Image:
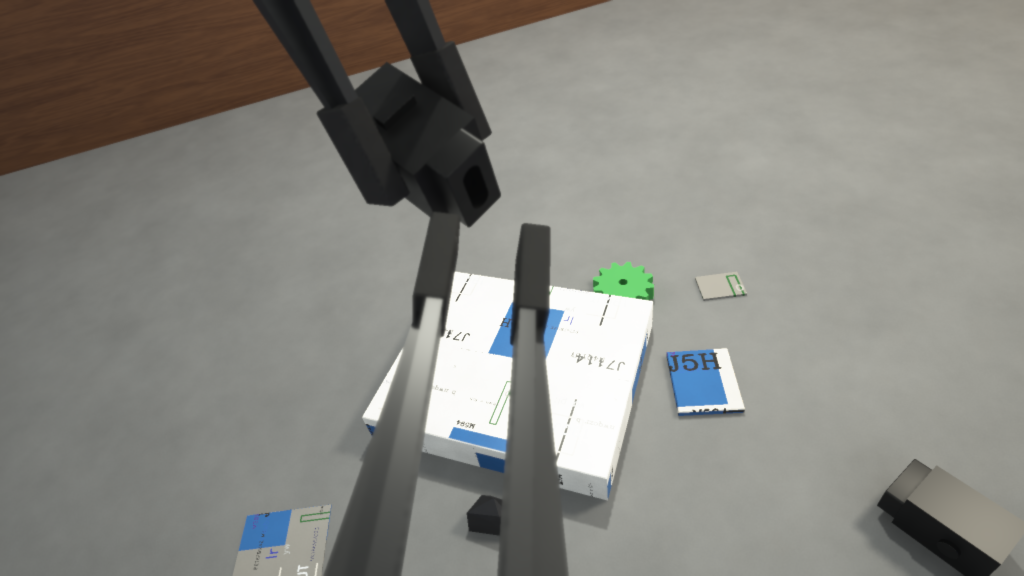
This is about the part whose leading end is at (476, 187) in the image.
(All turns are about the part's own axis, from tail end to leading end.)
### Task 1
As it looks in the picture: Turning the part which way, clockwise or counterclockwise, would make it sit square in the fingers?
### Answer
clockwise
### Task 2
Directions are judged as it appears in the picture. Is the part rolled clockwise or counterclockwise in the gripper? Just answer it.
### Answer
counterclockwise
